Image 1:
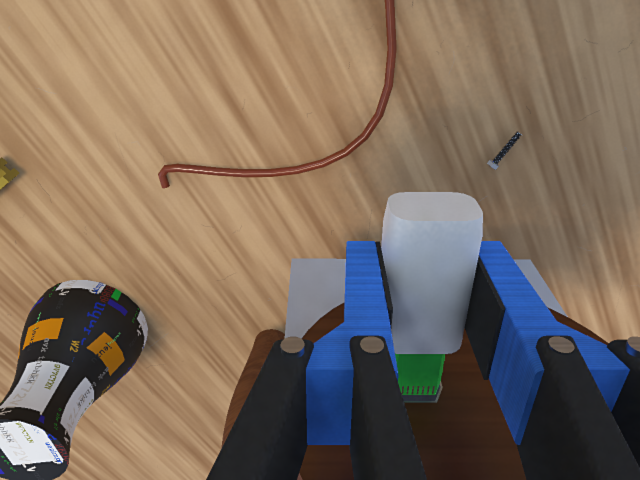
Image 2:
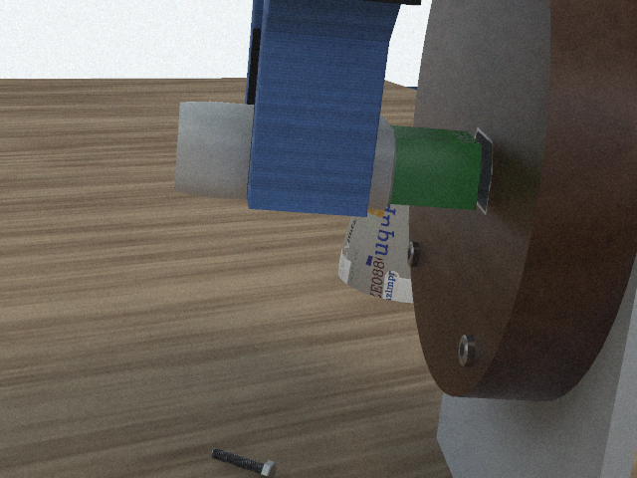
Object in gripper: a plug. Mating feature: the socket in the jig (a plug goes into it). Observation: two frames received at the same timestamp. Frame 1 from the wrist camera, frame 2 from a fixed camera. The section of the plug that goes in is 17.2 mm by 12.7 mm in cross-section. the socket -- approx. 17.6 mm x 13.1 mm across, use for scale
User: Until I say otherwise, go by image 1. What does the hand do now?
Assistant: It's lined up and straight, so push it straight in.
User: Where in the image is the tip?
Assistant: x=411, y=379
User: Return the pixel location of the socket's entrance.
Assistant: x=410, y=383
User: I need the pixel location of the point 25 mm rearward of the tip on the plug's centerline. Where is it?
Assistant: x=419, y=314
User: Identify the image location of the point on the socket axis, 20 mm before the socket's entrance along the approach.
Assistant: x=417, y=334
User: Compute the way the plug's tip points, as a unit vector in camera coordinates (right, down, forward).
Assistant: [0.00, 0.86, 0.52]
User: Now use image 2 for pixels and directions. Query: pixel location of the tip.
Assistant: x=470, y=168
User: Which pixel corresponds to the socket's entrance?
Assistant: x=480, y=168
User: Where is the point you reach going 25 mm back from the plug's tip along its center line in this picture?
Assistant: x=348, y=159
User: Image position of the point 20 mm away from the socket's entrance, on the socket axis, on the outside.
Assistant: x=382, y=161
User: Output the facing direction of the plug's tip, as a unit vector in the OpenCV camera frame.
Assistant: [0.99, 0.07, 0.13]
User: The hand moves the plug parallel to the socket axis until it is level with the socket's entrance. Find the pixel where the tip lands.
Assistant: x=480, y=169
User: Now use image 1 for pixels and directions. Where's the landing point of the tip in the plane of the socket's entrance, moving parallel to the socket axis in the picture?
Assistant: x=410, y=383
